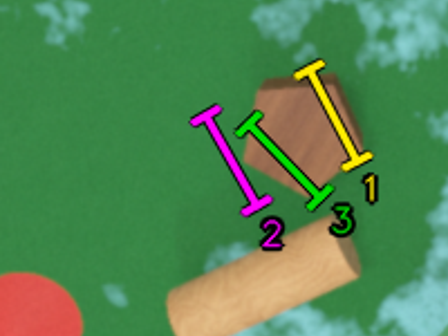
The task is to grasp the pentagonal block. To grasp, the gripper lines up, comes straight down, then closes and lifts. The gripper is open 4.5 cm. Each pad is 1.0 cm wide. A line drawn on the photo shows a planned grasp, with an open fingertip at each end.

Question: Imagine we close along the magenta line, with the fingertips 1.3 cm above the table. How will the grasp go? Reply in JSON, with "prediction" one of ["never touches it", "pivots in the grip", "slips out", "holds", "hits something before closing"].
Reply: {"prediction": "never touches it"}
